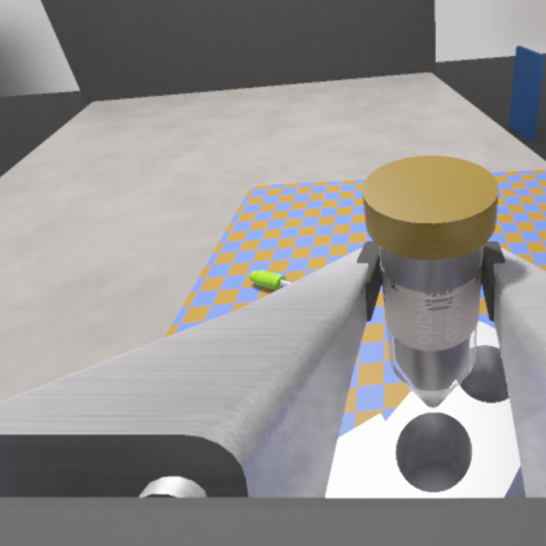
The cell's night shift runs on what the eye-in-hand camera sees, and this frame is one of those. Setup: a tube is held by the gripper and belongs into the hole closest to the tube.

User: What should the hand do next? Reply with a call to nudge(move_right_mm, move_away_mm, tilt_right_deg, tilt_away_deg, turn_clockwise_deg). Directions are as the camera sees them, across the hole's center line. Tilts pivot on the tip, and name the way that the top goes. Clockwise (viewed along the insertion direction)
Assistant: nudge(0.1, 0.6, 0, 0, 0)
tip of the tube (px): (432, 398)
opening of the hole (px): (433, 448)
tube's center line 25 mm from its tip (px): (432, 348)
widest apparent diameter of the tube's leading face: 20 px
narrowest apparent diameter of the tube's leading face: 19 px
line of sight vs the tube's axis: 33°
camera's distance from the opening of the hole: 18.4 cm
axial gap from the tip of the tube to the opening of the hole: 32 mm
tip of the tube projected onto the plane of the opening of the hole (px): (433, 450)
